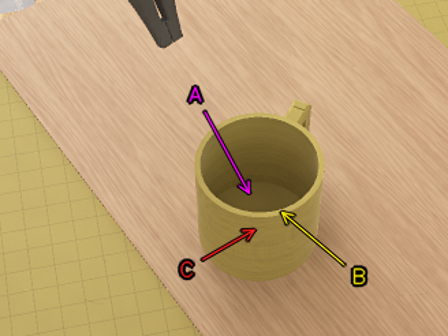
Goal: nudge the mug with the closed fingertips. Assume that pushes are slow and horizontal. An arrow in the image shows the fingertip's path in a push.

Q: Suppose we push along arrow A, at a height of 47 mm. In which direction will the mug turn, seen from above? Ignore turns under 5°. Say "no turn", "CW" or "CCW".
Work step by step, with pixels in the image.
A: The push goes from [204, 111] to [249, 193].
In the image, it goes mostly down.
The center of mass is at [262, 197]. Projected to the push's height, it's at [262, 183].
The push's line passes left of the center of mass.
Pushing down, left of the center of mass, turns it counterclockwise.
Answer: CCW
